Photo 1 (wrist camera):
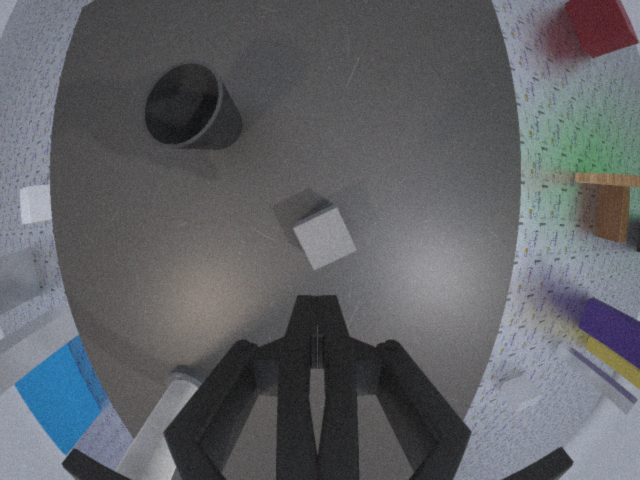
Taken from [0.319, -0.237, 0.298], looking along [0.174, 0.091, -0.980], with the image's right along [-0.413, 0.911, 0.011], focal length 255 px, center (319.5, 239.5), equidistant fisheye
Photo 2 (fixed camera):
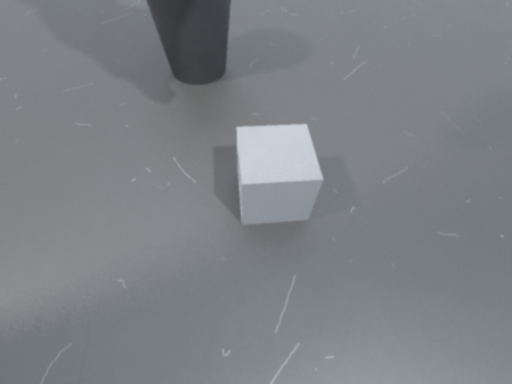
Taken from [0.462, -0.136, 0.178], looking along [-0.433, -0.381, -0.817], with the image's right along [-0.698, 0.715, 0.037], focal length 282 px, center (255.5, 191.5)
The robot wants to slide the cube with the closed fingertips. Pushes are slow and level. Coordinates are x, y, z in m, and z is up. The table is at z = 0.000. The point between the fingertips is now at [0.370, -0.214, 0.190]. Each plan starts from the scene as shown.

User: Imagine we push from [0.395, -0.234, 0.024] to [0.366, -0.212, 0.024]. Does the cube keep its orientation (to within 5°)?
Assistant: Yes.

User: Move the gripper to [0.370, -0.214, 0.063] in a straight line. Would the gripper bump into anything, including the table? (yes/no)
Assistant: no

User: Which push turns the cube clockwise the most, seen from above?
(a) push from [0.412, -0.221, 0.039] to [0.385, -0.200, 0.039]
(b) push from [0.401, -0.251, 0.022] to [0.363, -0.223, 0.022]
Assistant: (b)

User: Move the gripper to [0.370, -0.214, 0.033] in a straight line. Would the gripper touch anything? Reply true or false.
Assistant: true
